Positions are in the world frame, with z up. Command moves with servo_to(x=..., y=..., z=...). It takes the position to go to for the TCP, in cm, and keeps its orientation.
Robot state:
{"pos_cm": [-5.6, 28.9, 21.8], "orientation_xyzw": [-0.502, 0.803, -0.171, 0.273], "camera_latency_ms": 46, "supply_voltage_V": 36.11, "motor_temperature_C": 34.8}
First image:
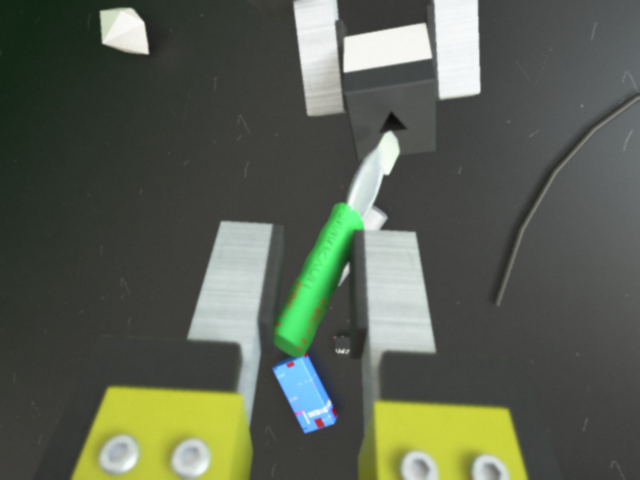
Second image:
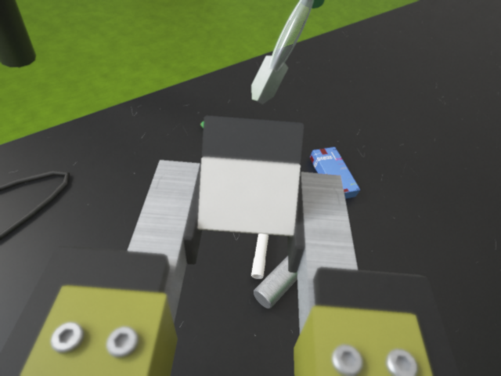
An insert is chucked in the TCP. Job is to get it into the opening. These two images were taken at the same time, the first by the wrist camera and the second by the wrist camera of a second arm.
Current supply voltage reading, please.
36.11 V
